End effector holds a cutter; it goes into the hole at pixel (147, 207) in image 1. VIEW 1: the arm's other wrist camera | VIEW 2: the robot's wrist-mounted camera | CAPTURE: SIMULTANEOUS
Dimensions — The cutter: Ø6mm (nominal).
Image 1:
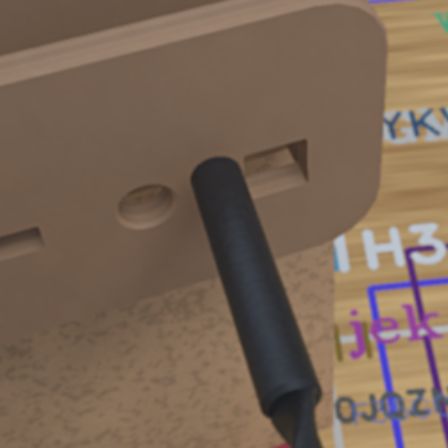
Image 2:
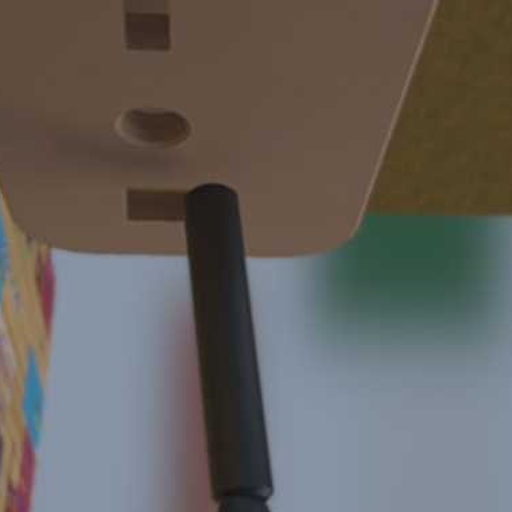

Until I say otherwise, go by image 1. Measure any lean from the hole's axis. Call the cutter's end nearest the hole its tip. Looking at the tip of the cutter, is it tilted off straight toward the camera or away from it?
Away

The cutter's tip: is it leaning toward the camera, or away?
away

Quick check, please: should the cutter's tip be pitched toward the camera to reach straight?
Yes

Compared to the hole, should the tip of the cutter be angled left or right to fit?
Left.

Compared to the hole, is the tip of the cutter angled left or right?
Right.

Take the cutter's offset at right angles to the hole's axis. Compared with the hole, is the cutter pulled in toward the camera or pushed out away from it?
Pulled in

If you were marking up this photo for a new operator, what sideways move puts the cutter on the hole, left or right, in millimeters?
Left, 8.7 mm
